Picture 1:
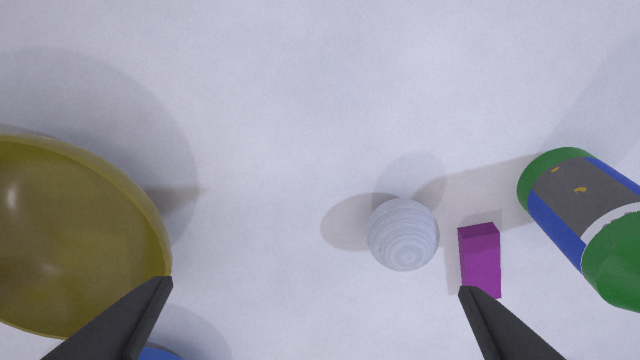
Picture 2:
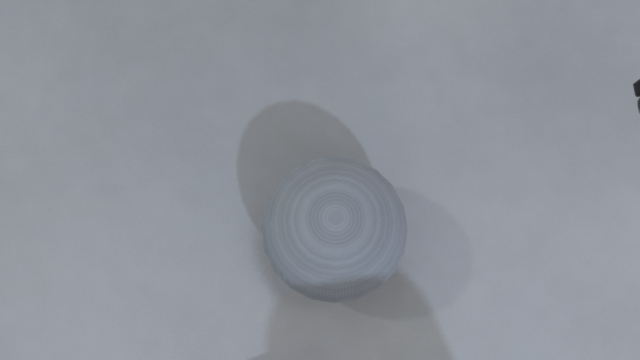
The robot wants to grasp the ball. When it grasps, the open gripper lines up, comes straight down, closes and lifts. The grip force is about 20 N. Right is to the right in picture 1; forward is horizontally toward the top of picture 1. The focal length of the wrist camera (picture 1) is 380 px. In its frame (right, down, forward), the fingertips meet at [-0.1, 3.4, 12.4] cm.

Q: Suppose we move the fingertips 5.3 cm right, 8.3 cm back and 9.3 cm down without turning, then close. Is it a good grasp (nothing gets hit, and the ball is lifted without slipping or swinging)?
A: No
